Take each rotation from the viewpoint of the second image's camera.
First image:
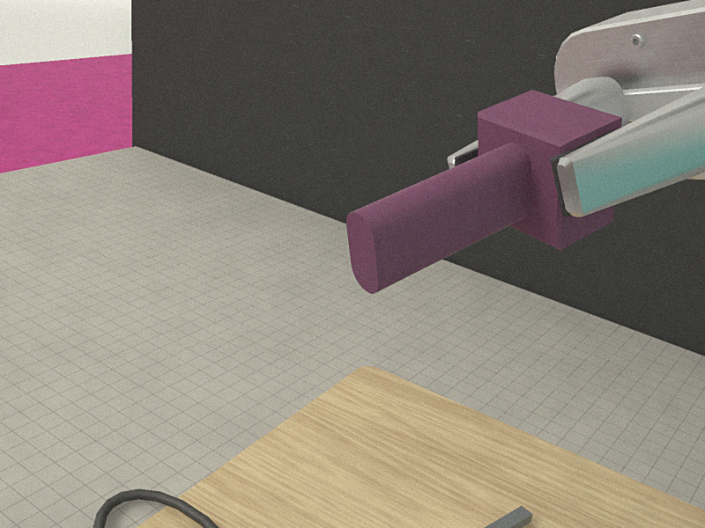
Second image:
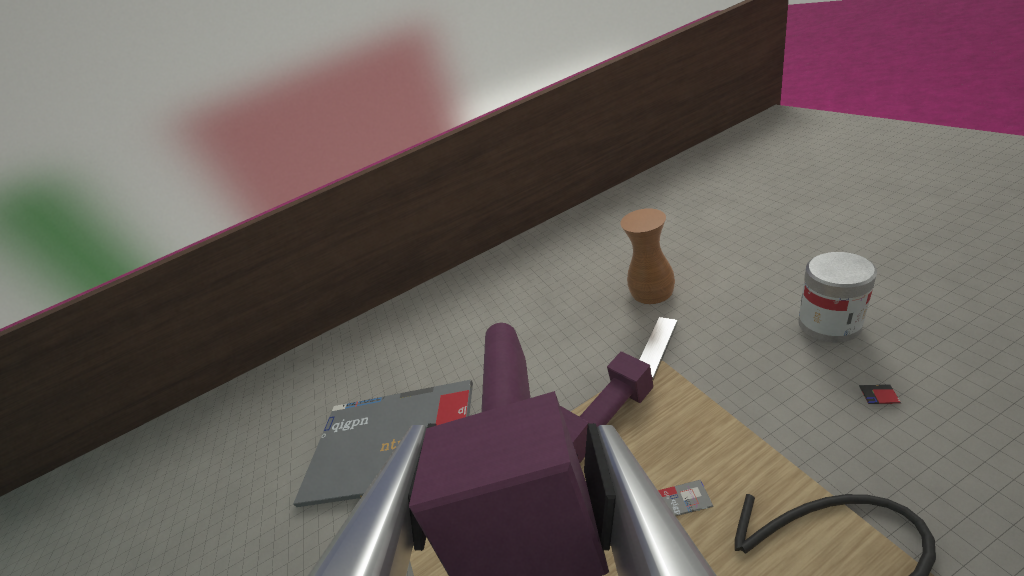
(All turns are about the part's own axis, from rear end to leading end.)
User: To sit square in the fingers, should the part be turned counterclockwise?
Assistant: No
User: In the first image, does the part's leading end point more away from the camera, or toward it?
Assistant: Toward
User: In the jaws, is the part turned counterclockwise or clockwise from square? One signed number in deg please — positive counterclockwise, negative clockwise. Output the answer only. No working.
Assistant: +18
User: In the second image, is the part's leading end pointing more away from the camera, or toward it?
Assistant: Away
